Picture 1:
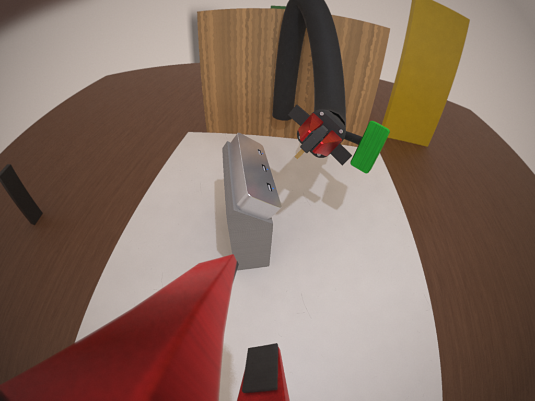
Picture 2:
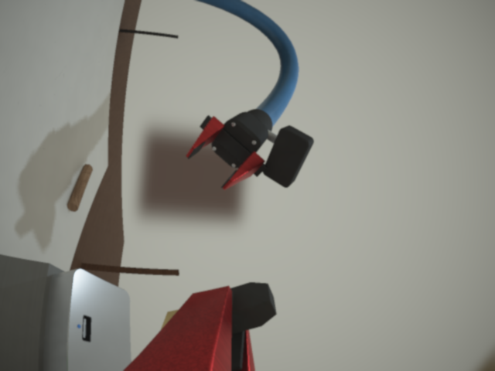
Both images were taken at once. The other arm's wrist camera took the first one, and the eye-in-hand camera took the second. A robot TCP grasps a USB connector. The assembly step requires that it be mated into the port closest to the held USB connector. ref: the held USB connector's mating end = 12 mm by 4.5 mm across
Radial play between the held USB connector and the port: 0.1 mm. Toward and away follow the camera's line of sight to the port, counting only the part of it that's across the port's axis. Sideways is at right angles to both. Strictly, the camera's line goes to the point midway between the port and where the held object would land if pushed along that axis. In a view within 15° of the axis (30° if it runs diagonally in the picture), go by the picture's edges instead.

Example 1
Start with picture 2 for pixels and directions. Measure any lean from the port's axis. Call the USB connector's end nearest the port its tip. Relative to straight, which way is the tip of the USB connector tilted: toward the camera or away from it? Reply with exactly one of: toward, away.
toward

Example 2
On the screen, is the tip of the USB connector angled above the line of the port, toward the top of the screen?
No

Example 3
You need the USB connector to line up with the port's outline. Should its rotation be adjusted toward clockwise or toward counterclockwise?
It should be adjusted toward counterclockwise.

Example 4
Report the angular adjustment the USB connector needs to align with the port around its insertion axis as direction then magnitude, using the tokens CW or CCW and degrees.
CCW 37

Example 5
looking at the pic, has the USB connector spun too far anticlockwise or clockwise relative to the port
clockwise
